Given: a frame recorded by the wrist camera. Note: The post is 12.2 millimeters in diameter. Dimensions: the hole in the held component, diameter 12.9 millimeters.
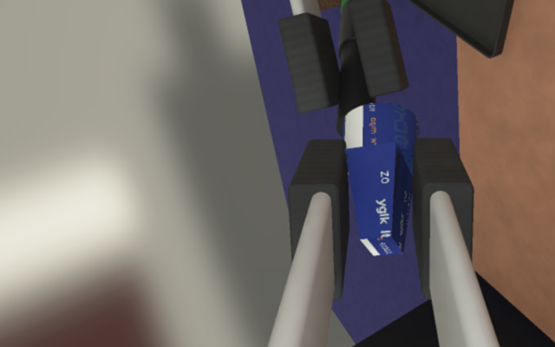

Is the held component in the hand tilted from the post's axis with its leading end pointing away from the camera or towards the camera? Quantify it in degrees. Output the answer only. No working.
towards, 15°
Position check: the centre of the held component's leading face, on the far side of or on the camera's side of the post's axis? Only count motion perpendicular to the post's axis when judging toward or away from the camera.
camera's side
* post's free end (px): [356, 127]
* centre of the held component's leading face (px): [380, 123]
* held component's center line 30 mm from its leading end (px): [382, 231]
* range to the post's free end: 15.1 cm
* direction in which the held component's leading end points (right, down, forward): [0.00, -0.81, 0.59]
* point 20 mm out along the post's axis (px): [355, 177]
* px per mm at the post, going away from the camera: 2.4
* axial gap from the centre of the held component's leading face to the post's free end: 11.1 mm
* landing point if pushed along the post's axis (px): [379, 97]
